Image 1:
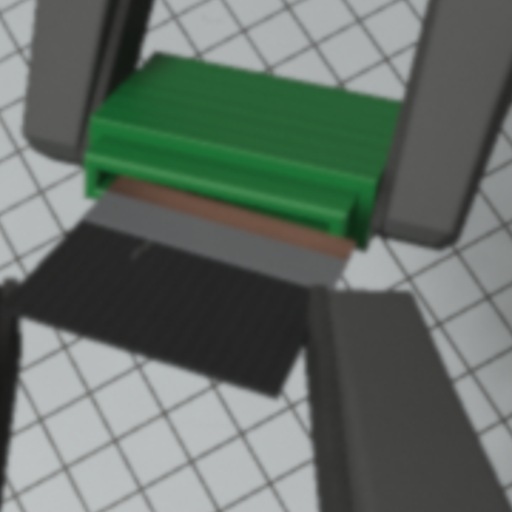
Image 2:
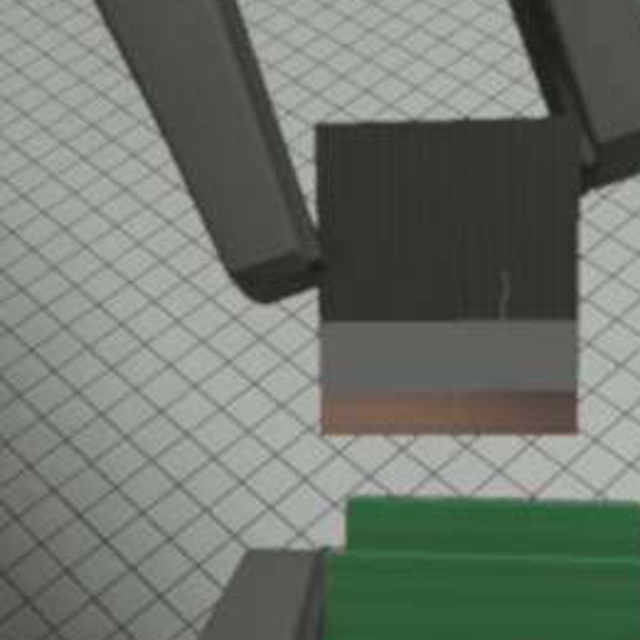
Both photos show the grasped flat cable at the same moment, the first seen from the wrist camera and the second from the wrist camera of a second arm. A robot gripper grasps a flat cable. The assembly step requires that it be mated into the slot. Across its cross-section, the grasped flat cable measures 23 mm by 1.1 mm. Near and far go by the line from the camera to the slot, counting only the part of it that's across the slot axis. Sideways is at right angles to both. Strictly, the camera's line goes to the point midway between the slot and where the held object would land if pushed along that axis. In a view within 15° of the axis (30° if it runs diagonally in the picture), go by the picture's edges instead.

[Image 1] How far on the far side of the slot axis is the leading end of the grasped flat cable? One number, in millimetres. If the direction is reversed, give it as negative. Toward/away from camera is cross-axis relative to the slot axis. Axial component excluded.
-5.0
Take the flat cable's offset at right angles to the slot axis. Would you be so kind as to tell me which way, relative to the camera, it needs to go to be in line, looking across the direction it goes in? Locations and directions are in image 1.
Away from the camera
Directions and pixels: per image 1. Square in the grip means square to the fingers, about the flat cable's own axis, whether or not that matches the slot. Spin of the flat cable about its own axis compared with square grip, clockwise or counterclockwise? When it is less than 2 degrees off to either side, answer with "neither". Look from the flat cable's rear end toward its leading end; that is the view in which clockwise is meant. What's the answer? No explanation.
Clockwise
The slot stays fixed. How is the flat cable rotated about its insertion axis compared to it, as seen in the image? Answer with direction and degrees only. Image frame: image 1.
clockwise 3.7 degrees
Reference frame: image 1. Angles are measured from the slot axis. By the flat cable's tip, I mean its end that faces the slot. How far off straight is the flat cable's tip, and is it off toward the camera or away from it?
5.3°, away from the camera
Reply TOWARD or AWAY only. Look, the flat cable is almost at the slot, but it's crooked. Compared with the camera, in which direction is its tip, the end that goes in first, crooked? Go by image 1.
AWAY
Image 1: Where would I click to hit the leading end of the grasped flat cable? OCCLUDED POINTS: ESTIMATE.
[235, 213]
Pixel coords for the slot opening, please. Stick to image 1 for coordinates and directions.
[209, 207]
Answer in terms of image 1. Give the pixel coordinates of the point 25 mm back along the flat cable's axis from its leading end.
[143, 338]
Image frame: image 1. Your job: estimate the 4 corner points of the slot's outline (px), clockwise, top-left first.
[96, 170], [329, 225], [326, 245], [95, 190]
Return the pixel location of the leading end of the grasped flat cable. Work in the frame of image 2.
[448, 435]
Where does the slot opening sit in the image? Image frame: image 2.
[495, 498]
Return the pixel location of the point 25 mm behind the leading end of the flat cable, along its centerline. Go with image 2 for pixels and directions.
[446, 145]
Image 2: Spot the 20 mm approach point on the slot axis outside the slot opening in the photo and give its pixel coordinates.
[500, 279]
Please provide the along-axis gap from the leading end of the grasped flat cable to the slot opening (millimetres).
5.7 mm
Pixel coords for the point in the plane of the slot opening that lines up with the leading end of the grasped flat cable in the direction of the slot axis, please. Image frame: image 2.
[447, 498]
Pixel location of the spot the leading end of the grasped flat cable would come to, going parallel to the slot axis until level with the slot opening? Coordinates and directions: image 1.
[253, 185]
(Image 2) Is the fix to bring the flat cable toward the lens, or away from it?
Away from the lens, 3.4 mm.
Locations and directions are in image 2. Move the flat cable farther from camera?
Yes
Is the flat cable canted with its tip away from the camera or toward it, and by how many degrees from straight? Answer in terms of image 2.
Tip away from the camera, 5.1°
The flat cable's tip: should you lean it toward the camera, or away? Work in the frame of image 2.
toward
